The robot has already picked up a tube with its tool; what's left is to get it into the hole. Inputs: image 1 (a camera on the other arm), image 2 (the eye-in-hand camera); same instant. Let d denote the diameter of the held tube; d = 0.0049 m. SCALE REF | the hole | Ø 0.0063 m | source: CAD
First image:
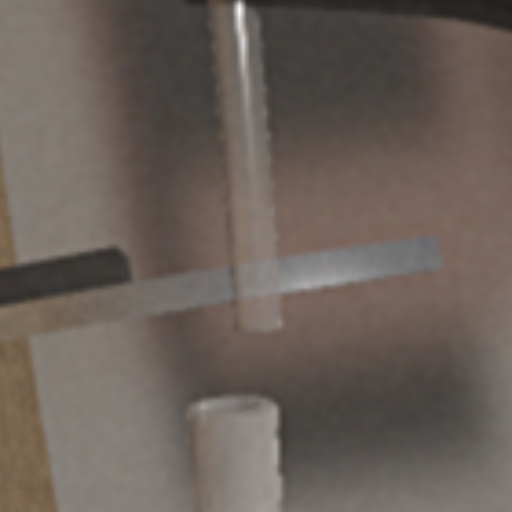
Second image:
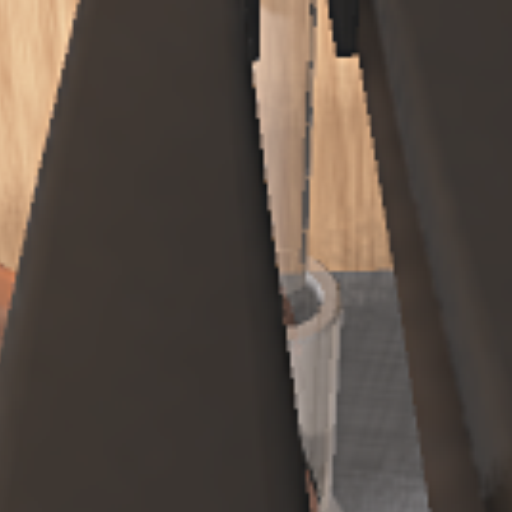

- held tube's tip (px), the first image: (257, 328)
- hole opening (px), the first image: (230, 405)
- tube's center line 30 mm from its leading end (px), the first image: (236, 42)
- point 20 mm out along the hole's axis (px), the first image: (217, 218)
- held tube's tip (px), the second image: (276, 270)
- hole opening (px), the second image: (285, 294)
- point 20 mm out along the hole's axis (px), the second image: (289, 143)
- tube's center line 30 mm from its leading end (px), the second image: (281, 16)
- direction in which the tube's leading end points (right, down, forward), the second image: [0.04, 0.74, 0.68]
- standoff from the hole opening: 0.82 cm
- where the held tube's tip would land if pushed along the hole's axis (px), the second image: (274, 329)
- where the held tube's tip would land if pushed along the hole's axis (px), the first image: (262, 405)
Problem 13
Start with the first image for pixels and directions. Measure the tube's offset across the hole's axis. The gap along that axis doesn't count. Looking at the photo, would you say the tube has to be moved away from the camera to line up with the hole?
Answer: Yes
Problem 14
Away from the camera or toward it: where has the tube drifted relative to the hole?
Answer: Toward it
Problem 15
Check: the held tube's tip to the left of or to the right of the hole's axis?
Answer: right
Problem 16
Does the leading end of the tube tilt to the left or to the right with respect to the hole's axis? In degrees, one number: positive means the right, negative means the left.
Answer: 0
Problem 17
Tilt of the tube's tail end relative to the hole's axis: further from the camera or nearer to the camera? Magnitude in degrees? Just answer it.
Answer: 0°
